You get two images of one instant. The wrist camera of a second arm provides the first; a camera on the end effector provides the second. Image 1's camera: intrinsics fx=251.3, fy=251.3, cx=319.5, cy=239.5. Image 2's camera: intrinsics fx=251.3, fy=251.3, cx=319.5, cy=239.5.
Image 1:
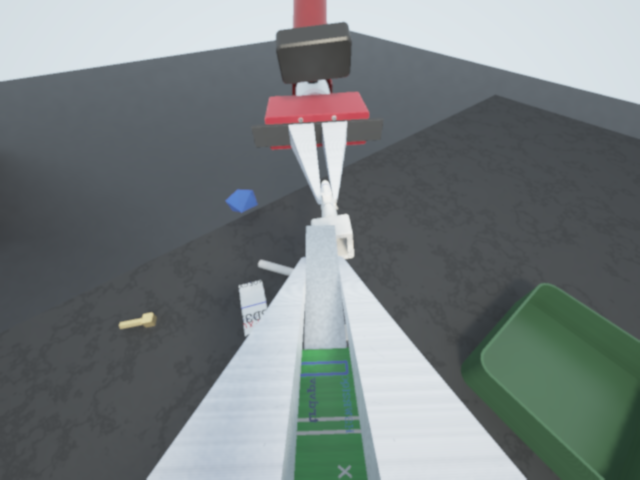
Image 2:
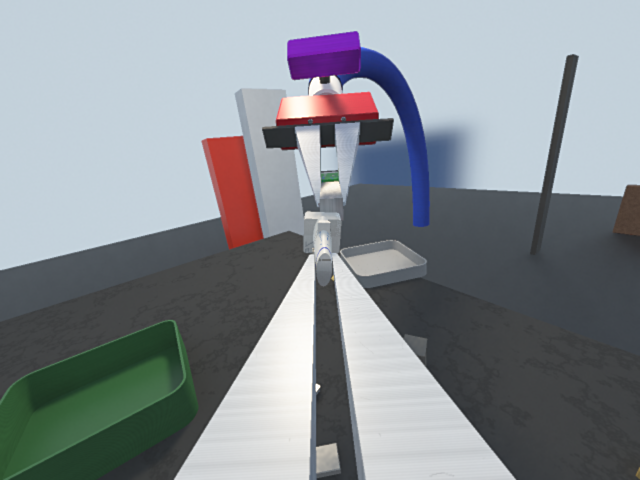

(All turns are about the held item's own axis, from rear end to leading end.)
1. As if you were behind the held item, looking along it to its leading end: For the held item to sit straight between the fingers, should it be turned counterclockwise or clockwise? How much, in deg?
Counterclockwise, 6°
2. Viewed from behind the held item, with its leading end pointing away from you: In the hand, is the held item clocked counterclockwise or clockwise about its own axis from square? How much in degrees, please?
Clockwise, 6°
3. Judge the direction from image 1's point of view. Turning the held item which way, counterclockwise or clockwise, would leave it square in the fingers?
Clockwise
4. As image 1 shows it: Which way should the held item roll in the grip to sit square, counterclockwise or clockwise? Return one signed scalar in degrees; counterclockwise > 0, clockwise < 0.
-6
